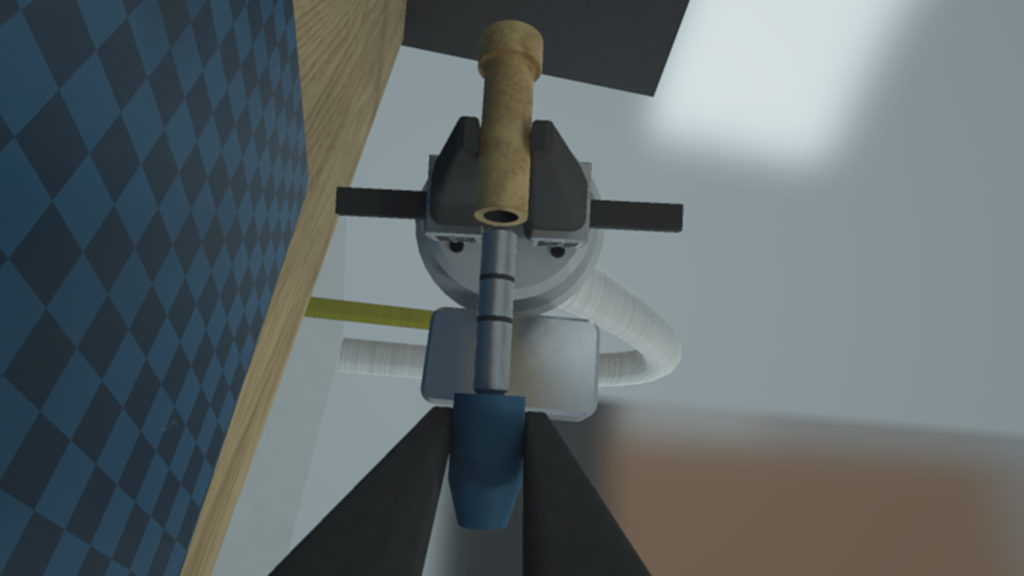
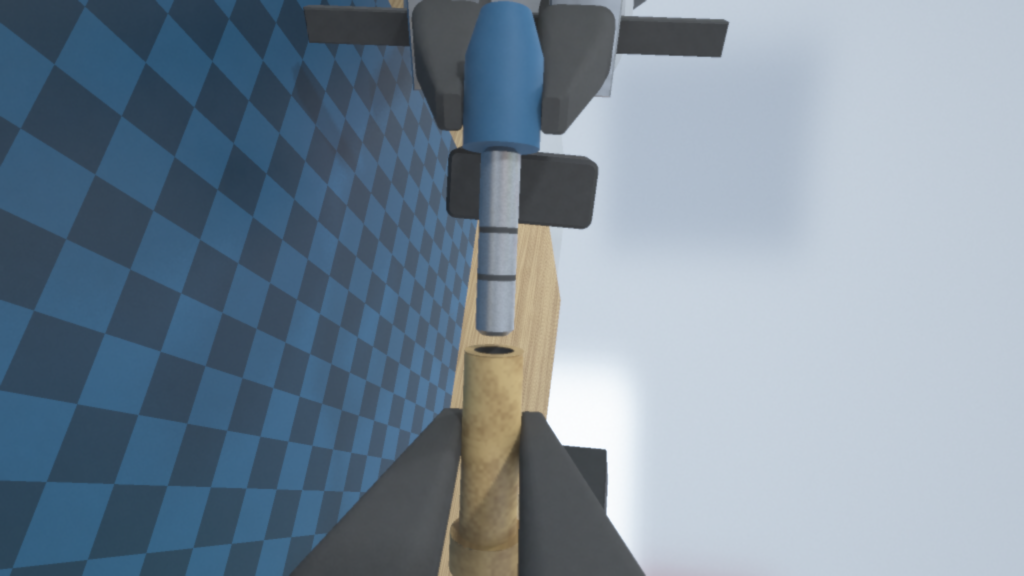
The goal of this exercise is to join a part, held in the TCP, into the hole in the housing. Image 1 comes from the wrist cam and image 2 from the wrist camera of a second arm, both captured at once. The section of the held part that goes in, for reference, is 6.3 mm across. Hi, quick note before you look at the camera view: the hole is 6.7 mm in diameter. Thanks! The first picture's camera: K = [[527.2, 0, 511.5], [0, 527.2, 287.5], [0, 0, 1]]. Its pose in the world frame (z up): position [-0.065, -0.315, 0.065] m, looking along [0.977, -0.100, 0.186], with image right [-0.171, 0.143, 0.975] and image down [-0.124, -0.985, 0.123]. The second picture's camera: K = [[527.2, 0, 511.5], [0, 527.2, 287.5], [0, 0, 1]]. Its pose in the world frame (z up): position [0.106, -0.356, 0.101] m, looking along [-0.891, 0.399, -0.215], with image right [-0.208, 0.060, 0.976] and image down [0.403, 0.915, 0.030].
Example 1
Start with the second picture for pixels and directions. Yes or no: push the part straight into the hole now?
Yes. It's lined up and straight, so guide it straight in.
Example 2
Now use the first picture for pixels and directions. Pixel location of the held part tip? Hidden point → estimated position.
(499, 230)
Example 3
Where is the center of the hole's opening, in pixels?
(500, 216)
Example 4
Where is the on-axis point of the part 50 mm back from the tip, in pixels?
(482, 519)
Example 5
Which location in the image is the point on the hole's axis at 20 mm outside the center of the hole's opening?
(494, 322)
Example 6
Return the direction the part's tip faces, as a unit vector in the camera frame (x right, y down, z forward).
[0.05, -0.97, 0.22]
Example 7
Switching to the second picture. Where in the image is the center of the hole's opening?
(494, 350)
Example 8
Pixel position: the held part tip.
(494, 334)
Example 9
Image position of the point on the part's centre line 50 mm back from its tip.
(505, 18)
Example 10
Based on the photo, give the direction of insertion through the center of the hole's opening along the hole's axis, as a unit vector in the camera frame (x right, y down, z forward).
[-0.04, 1.00, 0.09]
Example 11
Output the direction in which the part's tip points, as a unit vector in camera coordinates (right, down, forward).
[-0.04, 1.00, 0.09]
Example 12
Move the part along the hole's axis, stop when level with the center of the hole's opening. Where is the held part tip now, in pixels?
(493, 350)
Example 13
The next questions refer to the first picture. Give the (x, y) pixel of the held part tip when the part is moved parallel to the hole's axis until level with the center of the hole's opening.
(500, 216)
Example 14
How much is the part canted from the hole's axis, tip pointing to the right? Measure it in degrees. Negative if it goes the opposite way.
0
